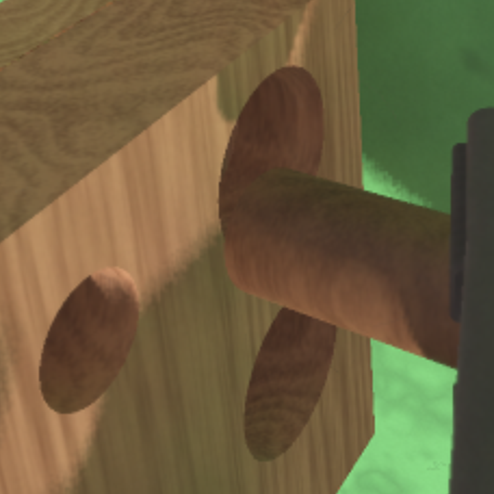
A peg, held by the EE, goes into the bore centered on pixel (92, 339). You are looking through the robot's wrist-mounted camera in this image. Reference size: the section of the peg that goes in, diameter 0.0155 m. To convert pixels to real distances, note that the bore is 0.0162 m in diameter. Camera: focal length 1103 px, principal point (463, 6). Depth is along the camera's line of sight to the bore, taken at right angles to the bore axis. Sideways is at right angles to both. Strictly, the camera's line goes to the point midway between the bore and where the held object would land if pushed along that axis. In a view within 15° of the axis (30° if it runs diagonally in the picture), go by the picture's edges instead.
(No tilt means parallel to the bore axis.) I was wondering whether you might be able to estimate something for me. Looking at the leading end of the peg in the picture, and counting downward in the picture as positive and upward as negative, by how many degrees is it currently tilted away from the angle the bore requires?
-3°
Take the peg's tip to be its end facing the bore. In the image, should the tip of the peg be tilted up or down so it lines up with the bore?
down
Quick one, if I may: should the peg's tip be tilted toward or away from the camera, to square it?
Toward
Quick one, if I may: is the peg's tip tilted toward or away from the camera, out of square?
Away
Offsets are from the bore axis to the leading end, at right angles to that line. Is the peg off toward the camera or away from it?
away
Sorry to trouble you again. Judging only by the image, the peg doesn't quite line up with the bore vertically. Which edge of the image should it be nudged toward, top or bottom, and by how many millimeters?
Bottom, 17.4 mm
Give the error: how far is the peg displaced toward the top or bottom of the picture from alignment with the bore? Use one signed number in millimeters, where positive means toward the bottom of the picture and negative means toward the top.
-17.4 mm
